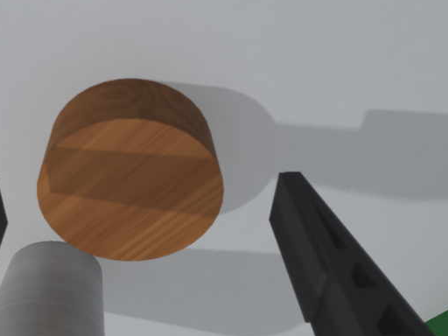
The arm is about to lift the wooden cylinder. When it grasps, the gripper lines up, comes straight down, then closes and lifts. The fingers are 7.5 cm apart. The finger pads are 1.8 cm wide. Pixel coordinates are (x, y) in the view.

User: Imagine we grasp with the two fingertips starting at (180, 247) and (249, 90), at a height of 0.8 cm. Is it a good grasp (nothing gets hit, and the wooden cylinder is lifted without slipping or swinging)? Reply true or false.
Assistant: false
